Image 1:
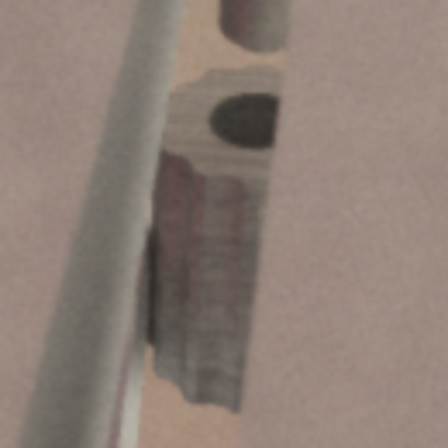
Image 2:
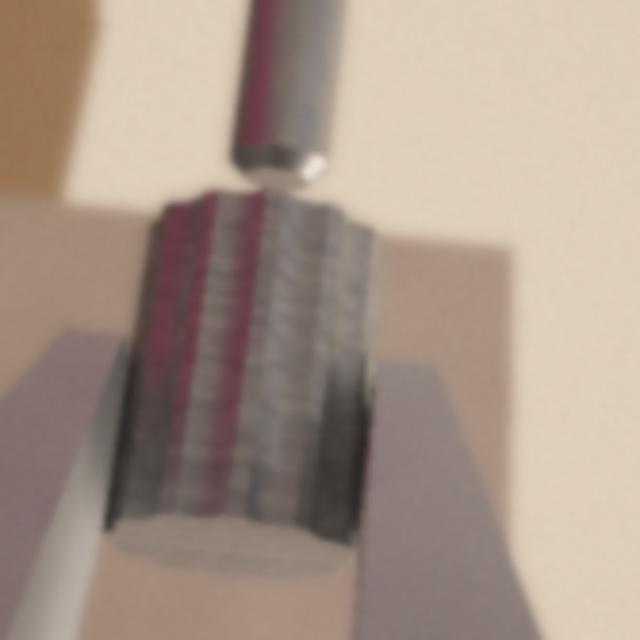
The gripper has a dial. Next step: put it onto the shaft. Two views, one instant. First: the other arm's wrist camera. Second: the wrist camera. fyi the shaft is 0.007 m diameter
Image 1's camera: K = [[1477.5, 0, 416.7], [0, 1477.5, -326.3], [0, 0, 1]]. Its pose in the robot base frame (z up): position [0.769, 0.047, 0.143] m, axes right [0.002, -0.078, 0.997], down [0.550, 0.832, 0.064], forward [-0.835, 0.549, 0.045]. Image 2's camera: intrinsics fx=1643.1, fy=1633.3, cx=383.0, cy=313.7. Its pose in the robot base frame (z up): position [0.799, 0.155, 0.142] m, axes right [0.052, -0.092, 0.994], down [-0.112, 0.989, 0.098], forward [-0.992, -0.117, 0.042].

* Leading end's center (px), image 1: [256, 120]
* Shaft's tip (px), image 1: [263, 34]
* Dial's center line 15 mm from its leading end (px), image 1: [247, 281]
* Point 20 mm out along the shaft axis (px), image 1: [251, 231]
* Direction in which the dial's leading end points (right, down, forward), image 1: [0.08, -0.95, -0.30]
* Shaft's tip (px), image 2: [276, 180]
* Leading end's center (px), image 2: [268, 240]
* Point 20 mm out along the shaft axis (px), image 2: [241, 468]
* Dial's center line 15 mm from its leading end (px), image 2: [241, 460]
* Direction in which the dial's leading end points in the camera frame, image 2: [0.08, -0.92, 0.38]
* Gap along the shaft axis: 5.4 mm
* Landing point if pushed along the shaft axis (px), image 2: [277, 163]
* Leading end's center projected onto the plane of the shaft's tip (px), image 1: [260, 62]
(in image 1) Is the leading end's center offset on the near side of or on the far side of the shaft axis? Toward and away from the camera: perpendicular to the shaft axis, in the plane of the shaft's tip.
Near side
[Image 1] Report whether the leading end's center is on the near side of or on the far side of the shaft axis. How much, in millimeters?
3.3 mm to the near side
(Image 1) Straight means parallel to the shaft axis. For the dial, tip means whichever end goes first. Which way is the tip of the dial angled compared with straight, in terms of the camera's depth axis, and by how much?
Away from the camera, 6°
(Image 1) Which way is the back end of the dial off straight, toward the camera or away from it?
Toward the camera, by 6°.
